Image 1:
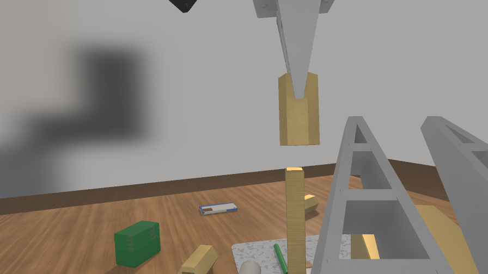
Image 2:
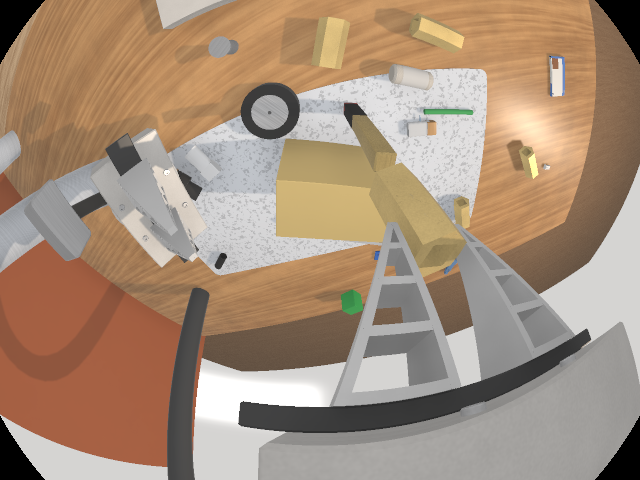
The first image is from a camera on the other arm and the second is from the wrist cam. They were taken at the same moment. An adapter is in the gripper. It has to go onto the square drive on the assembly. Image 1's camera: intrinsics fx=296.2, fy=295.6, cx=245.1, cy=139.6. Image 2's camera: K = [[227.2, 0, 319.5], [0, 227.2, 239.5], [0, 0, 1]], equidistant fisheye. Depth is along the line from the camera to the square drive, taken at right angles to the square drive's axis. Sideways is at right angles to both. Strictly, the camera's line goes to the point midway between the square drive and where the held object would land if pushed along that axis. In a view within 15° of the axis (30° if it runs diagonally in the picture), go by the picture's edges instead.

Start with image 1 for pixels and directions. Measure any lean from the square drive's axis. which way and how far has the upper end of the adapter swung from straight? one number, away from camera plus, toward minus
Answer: +6.6°
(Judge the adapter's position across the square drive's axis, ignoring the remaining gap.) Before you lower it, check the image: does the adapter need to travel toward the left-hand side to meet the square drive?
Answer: Yes
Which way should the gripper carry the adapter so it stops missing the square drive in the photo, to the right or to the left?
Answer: It should carry it to the left.
